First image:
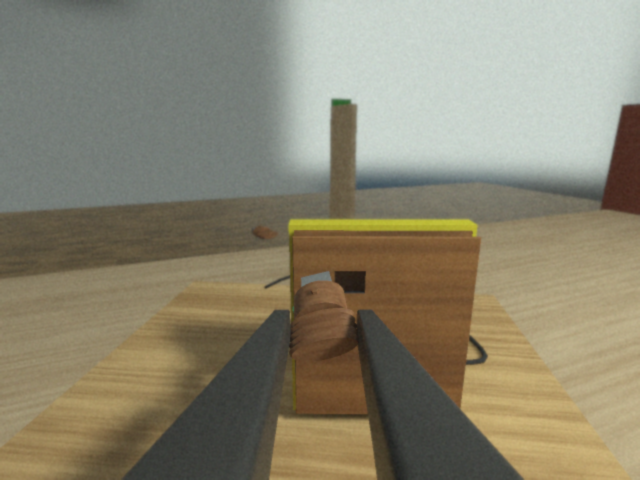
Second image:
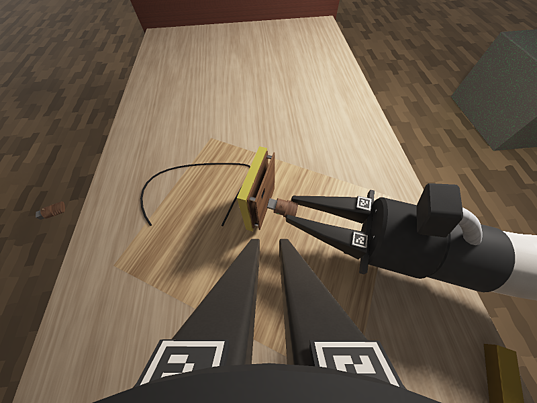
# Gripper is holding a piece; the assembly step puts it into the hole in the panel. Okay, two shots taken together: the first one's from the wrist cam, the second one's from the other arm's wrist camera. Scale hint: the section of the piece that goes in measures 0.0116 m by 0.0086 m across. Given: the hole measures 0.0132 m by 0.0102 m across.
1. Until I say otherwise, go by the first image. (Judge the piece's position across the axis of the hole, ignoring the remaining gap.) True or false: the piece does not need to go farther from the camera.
False
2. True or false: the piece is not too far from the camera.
True
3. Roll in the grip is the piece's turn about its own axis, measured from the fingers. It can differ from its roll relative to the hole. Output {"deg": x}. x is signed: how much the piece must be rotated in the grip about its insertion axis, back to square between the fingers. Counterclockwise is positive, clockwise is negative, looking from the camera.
{"deg": -13}
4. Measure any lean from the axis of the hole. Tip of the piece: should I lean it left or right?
Right.
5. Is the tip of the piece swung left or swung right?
It's swung left.
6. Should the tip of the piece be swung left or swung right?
It should be swung right.
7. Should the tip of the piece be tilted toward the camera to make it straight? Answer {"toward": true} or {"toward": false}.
{"toward": false}
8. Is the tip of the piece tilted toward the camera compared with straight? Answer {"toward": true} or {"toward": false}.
{"toward": true}
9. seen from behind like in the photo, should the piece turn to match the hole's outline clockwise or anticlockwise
clockwise
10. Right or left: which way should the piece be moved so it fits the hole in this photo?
right
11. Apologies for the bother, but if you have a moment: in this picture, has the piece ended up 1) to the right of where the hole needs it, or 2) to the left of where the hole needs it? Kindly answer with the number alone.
2
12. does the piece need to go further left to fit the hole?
no
